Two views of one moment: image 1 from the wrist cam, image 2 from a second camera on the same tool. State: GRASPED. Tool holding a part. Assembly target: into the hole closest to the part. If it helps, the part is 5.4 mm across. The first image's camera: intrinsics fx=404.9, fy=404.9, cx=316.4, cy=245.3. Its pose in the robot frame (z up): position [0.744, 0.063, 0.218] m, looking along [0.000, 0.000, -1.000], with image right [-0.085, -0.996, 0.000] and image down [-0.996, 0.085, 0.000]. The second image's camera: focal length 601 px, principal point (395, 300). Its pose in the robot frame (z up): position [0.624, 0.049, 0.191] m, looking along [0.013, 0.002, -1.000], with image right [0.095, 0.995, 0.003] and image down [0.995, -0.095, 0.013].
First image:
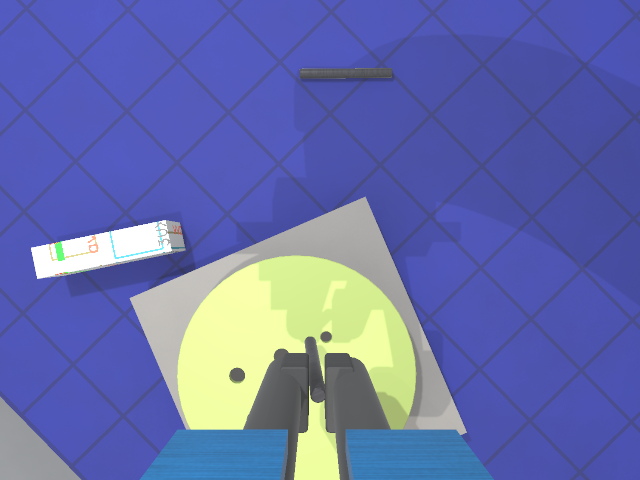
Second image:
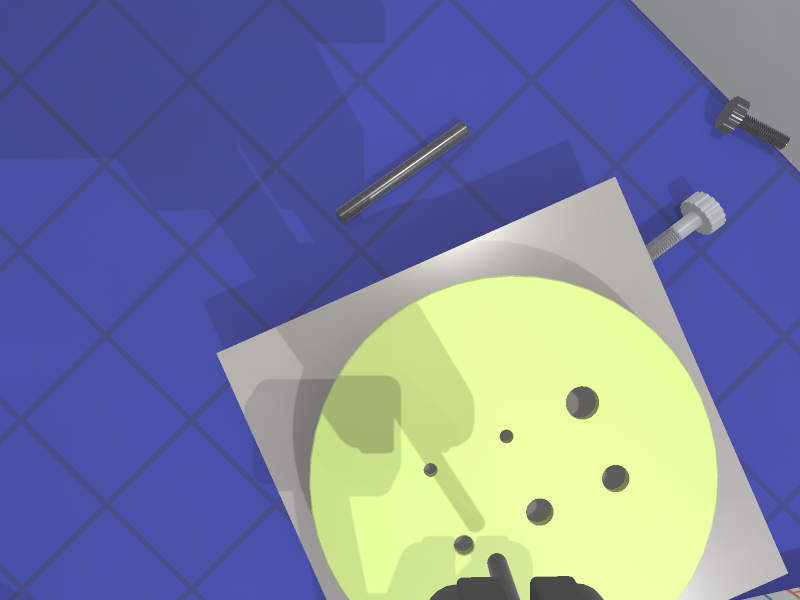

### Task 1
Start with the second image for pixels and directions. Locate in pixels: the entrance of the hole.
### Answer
(464, 545)

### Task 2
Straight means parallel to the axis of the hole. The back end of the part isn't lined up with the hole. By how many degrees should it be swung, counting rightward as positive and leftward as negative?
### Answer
+2°

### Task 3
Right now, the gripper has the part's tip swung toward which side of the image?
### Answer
Right

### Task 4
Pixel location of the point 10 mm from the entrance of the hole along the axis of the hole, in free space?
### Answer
(468, 560)

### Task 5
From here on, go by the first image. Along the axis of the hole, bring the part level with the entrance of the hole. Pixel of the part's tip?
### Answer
(310, 336)

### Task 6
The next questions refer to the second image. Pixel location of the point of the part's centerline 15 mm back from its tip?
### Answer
(503, 583)

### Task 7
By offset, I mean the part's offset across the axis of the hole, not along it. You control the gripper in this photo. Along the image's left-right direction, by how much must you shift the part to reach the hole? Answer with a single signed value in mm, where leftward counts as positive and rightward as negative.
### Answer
+7.3 mm

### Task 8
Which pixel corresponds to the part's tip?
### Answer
(497, 562)

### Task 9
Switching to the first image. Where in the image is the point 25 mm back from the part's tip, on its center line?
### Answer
(313, 362)

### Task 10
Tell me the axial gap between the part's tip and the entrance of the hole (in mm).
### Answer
10.6

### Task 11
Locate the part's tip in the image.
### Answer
(310, 341)

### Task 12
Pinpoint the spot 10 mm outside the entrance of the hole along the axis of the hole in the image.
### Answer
(326, 342)

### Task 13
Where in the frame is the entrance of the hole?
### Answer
(326, 337)

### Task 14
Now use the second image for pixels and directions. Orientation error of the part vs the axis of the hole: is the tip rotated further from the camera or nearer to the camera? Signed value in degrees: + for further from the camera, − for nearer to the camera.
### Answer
7

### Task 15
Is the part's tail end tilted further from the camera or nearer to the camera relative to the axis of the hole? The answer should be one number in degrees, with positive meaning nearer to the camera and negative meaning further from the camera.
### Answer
7

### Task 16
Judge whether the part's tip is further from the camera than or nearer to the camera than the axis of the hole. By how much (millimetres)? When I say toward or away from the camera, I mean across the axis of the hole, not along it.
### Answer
2.7 mm further

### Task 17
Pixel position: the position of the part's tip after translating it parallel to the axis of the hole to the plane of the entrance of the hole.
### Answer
(490, 546)
